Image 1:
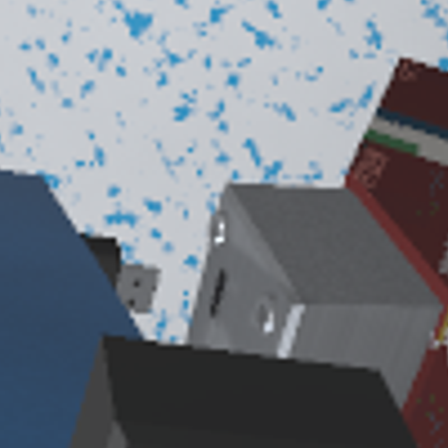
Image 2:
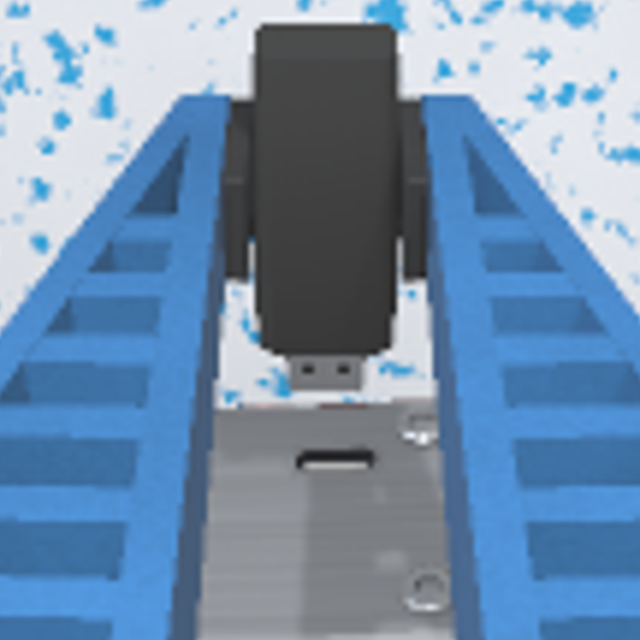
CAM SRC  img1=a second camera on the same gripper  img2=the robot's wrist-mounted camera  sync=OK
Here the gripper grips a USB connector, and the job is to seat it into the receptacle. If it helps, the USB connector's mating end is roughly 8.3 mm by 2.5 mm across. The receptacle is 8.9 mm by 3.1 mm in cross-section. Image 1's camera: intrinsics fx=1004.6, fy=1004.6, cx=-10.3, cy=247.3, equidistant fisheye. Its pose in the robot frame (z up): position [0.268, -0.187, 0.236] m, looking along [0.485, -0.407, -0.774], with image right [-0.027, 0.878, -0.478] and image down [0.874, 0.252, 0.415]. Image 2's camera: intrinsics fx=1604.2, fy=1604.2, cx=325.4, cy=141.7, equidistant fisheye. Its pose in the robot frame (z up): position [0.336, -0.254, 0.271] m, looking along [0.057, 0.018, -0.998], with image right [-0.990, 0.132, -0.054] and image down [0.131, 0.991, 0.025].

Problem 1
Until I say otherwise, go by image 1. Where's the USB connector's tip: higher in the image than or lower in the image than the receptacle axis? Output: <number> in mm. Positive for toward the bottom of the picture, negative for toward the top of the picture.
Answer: -0.2
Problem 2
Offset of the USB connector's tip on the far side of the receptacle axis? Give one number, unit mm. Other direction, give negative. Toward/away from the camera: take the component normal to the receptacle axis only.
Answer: 0.9
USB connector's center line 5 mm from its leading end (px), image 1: (123, 286)
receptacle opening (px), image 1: (218, 293)
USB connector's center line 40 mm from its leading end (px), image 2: (325, 43)
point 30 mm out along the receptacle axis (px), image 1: (33, 290)
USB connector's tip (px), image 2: (325, 386)
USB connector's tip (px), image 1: (153, 291)
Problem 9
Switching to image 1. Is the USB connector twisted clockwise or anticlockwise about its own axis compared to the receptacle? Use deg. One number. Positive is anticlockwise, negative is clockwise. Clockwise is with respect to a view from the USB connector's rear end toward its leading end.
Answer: 1
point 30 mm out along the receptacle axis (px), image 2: (314, 250)
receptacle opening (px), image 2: (335, 460)
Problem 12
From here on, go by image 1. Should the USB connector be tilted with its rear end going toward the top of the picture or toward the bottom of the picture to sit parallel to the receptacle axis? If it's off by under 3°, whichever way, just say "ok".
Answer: down
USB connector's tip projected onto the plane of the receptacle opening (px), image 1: (216, 292)
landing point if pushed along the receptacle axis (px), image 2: (332, 454)
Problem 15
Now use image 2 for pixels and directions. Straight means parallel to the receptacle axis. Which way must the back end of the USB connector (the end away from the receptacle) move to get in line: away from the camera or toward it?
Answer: Toward it
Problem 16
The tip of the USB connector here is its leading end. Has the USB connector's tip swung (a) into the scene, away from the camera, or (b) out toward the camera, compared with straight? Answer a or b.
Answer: b
